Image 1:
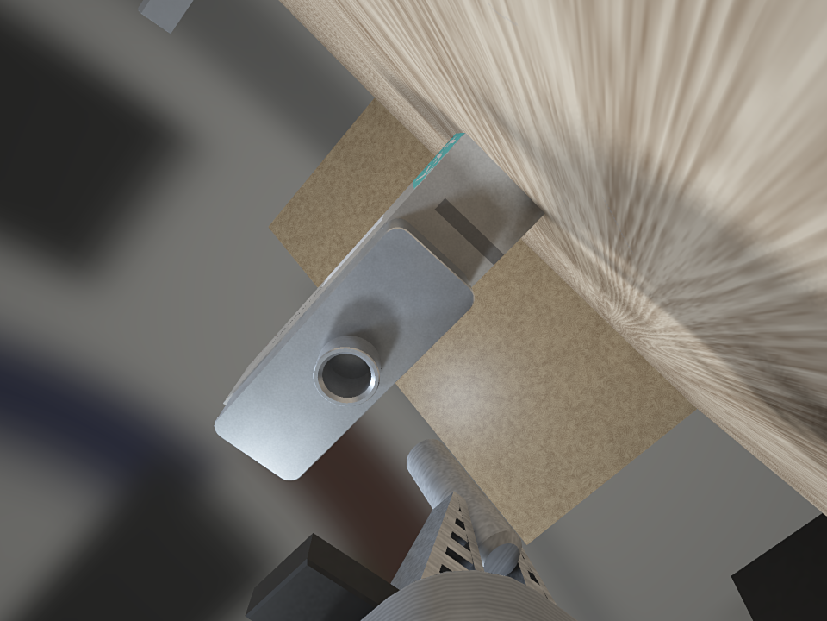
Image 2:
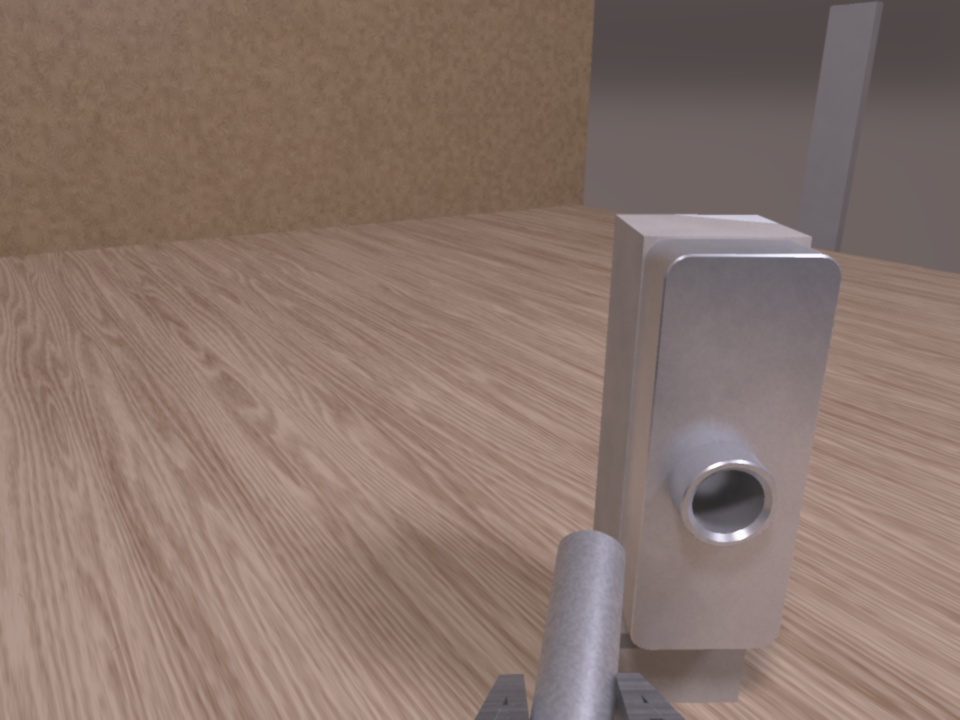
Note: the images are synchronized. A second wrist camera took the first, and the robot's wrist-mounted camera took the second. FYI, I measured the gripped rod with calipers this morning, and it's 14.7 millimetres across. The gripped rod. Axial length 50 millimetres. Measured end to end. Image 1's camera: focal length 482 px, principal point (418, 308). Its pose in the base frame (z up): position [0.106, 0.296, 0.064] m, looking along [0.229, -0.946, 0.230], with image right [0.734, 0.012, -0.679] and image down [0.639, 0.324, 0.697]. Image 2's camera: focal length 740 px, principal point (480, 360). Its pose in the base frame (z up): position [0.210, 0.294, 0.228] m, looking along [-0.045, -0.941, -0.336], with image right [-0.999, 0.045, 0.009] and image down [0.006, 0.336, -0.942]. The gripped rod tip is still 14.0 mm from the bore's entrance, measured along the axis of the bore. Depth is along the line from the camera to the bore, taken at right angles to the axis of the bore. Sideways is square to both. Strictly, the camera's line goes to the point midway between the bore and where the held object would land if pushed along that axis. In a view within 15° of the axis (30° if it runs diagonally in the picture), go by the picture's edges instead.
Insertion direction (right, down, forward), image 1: [-0.03, -0.34, 0.94]
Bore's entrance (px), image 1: (346, 377)
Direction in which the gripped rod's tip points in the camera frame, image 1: [-0.38, -0.27, 0.88]
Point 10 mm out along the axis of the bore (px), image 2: (745, 528)
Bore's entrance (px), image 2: (730, 505)
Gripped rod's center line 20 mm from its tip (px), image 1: (450, 490)
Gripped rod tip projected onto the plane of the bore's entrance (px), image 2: (582, 512)
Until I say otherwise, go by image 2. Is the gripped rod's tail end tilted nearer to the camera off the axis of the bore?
No
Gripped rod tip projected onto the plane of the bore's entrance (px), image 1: (422, 431)
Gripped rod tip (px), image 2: (592, 546)
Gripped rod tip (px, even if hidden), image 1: (424, 455)
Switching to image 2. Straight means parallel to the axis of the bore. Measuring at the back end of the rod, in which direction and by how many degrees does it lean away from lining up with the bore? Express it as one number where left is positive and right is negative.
+19.4°
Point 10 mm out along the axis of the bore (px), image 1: (343, 392)
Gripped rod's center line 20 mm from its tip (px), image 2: (583, 624)
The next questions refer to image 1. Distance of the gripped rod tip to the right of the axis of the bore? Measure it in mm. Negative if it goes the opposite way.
28.9
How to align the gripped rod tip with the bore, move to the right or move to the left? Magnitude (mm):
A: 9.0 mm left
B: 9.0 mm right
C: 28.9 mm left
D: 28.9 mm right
C
